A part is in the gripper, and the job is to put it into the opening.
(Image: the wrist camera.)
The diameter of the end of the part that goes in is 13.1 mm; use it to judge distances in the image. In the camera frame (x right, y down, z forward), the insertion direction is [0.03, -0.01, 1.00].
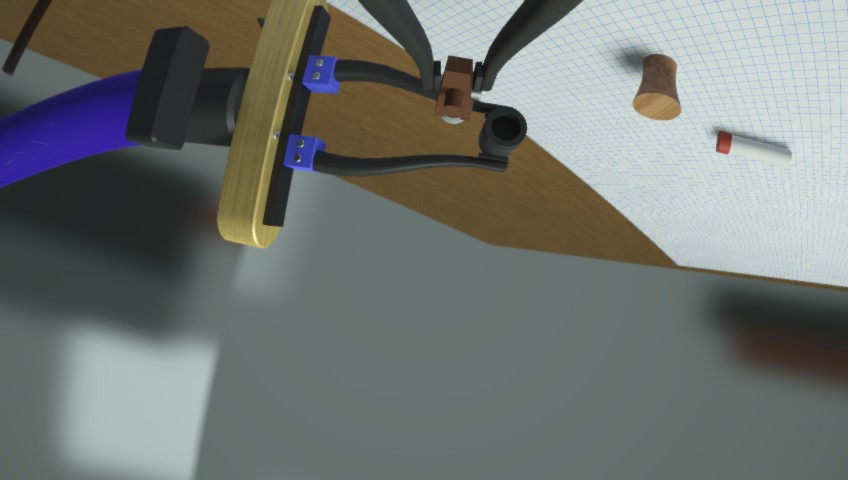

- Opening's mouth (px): (506,126)
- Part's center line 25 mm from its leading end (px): (455,92)
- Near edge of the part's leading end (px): (449,122)
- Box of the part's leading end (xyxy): [440, 97, 467, 123]
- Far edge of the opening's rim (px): (510,113)
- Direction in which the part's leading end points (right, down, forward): [0.03, -0.01, 1.00]
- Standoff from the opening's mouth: 1.9 mm
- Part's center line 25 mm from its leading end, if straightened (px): (455,92)
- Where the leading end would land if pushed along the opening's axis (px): (453,111)
